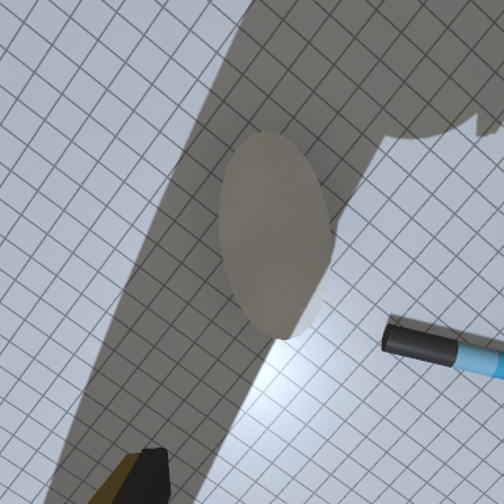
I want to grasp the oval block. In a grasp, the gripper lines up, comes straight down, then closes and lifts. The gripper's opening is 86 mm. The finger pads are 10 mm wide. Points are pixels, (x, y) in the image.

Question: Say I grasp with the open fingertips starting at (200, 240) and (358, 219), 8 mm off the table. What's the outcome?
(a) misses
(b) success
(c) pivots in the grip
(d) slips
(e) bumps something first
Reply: b
